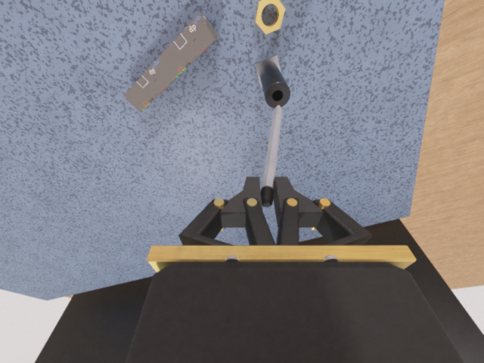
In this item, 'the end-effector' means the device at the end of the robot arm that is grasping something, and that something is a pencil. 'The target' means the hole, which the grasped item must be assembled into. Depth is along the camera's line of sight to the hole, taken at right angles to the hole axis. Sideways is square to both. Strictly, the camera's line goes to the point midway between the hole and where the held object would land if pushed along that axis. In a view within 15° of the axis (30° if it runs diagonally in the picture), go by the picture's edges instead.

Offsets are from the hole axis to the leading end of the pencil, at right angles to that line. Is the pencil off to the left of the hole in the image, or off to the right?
It's off to the left.
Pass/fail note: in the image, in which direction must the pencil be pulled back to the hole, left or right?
Right
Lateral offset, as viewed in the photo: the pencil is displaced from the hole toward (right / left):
Left
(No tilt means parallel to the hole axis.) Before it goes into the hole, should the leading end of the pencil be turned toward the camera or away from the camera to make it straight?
away
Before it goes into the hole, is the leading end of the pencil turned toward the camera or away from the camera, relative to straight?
toward
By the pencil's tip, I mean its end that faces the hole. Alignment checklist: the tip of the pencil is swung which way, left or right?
right
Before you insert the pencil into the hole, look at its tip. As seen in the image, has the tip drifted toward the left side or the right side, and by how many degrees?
The right side, 13 degrees
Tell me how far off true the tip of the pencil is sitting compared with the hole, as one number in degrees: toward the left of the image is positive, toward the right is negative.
-13°
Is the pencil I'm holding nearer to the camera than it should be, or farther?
It's farther than it should be.
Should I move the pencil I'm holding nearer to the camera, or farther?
I should move it nearer.
